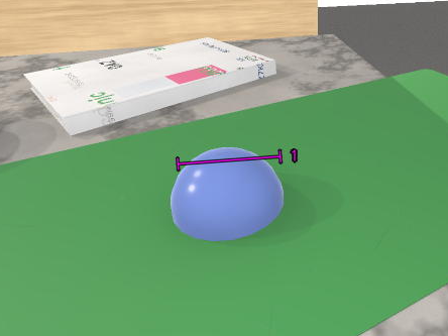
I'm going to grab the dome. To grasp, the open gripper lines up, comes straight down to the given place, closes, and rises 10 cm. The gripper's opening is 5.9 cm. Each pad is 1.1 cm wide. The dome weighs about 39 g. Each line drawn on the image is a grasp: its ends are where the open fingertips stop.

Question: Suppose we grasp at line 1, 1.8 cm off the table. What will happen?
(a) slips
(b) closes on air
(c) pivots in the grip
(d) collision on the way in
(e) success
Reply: a
